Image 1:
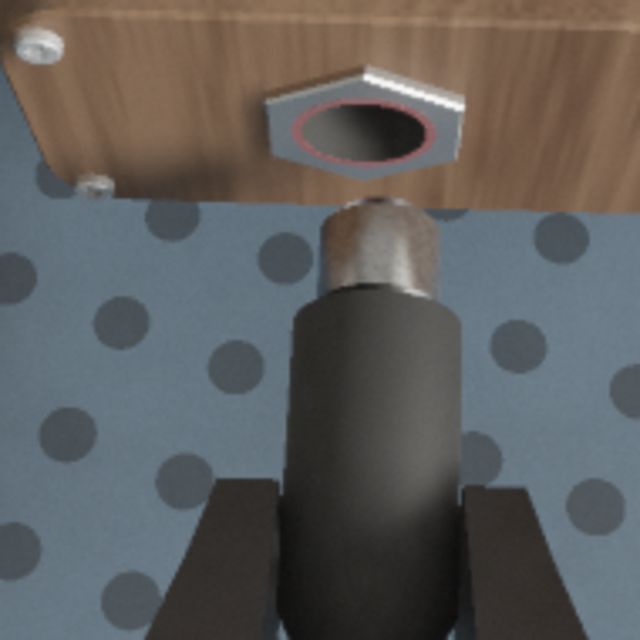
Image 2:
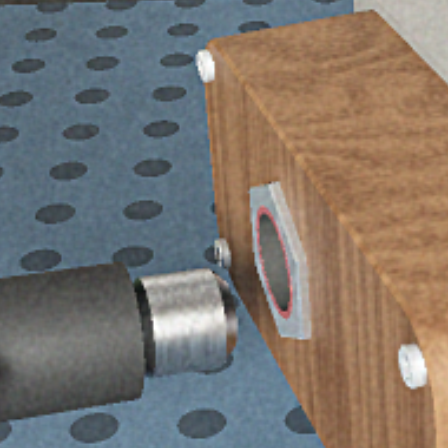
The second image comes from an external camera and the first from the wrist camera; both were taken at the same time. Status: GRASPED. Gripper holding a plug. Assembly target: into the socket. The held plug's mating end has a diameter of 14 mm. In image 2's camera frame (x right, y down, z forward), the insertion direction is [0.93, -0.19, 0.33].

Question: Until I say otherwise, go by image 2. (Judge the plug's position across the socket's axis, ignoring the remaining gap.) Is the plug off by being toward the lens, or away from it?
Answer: Away from the lens, 1.1 mm.
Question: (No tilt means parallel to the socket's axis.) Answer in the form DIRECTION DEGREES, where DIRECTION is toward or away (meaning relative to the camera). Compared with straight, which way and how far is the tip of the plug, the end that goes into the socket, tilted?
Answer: away 3
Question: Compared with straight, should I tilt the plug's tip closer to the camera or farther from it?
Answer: Closer to the camera.
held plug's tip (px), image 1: [381, 217]
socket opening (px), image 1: [363, 133]
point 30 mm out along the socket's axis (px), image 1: [355, 385]
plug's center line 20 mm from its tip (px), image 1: [375, 377]
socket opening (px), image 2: [274, 262]
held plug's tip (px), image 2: [227, 315]
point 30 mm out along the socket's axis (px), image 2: [62, 311]
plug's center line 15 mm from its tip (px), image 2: [121, 331]
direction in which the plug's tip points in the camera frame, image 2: [0.93, -0.10, 0.36]
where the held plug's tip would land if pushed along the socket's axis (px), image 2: [281, 302]
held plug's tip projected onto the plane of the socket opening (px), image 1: [383, 155]
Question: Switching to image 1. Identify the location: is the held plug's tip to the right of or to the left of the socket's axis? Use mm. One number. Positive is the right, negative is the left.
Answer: 2.3
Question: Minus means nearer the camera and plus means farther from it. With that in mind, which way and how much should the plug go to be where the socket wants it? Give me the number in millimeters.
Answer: -5.3 mm
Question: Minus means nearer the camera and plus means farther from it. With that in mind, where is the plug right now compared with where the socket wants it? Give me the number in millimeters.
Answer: +5.3 mm
